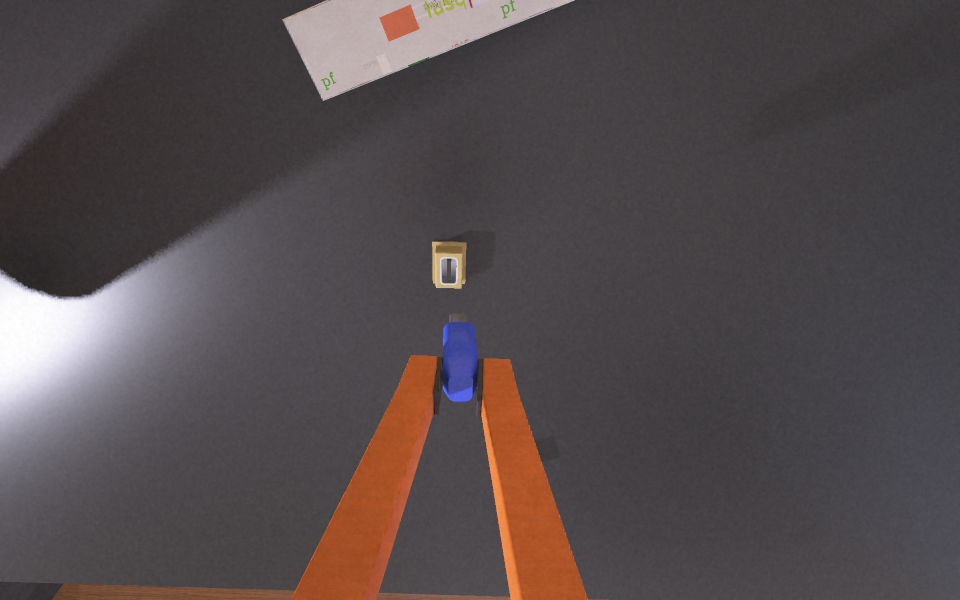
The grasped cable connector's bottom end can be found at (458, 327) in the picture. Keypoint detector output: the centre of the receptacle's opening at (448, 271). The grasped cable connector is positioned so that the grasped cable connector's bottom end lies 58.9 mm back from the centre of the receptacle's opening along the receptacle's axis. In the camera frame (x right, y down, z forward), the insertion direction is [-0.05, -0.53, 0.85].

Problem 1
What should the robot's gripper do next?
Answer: Shift the grasped cable connector 5 mm left and 6 mm away from the camera. Then guide it straight in.
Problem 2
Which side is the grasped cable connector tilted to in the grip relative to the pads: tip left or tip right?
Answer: Left
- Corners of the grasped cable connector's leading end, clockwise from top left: (449, 313), (468, 313), (467, 341), (449, 342)
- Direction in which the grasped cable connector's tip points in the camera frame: [-0.07, -0.56, 0.83]
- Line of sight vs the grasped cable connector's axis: 37.6°
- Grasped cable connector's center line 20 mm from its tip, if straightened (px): (458, 360)
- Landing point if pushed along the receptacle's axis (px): (458, 260)
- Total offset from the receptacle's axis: 8 mm
